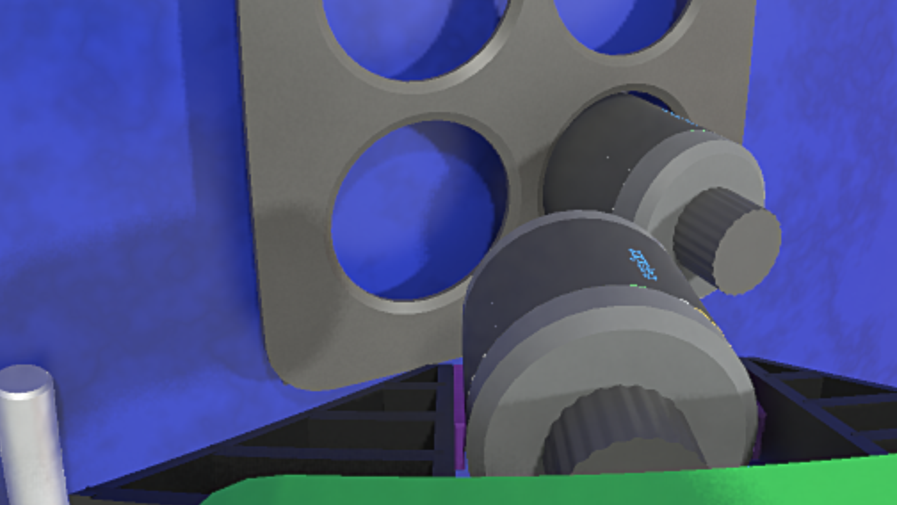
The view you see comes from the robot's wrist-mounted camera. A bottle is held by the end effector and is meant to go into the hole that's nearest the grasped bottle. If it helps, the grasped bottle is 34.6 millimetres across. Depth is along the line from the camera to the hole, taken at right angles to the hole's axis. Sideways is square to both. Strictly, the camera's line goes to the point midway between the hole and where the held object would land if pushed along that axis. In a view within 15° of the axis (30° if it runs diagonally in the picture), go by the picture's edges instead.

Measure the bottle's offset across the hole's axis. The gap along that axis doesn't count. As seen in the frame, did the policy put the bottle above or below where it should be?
Above
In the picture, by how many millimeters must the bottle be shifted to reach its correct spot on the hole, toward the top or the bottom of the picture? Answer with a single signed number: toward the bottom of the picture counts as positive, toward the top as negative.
+3.6 mm
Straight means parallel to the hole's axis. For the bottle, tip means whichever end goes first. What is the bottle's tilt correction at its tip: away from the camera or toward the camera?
The tip needs 24° toward the camera.
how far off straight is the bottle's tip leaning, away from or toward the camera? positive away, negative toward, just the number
+24°
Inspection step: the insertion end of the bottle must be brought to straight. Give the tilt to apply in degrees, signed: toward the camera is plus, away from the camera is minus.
24°
